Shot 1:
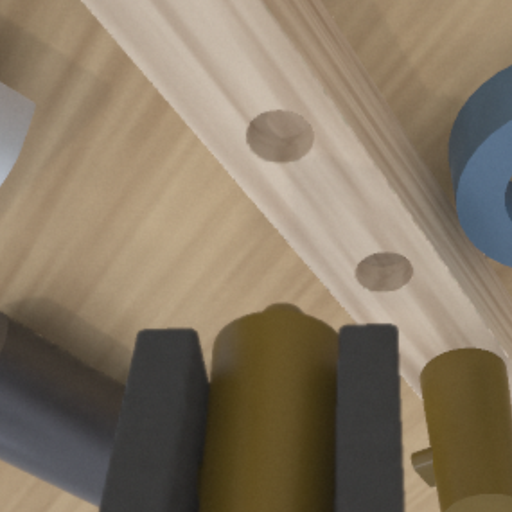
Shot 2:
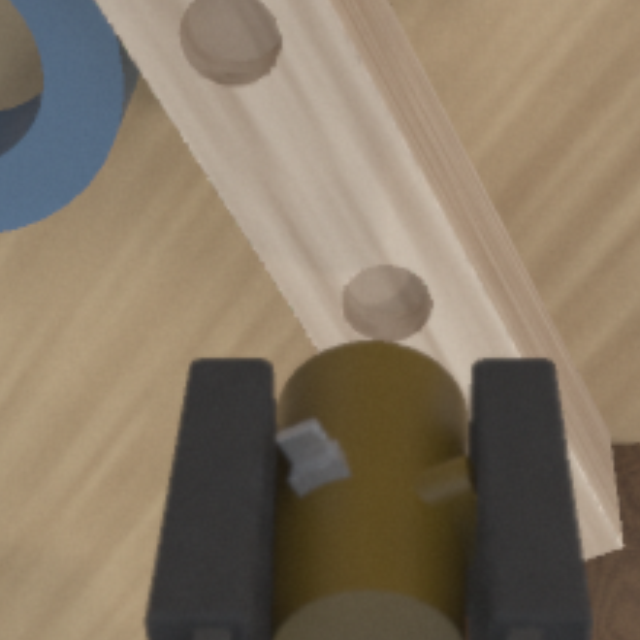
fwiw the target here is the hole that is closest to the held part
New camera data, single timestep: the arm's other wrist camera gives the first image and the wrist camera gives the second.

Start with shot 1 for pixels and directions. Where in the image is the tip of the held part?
(283, 316)

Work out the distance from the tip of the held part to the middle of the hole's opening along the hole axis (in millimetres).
30.1

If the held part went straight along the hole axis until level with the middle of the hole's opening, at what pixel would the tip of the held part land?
(286, 183)

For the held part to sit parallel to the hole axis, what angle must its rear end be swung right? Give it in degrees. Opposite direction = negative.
2

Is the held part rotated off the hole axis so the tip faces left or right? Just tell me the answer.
Right

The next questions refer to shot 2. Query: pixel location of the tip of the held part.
(372, 380)

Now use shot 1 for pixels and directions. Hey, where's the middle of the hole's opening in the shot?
(280, 137)

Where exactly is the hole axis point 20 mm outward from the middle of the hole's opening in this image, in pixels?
(277, 221)

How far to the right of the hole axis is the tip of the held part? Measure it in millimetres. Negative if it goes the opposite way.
1.3

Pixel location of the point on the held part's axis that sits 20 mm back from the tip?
(274, 431)

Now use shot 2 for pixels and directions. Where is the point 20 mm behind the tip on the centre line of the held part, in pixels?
(370, 505)

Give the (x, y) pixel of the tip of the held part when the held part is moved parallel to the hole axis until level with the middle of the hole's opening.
(384, 233)

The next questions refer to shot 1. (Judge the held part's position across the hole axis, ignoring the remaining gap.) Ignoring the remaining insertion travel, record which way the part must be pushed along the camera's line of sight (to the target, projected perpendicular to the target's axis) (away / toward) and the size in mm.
Toward, 9.7 mm

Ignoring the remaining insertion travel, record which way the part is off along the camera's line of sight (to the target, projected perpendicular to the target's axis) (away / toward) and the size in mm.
Away, 9.7 mm

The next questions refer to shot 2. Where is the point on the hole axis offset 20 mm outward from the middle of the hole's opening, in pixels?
(379, 401)

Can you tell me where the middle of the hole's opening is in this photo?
(386, 305)
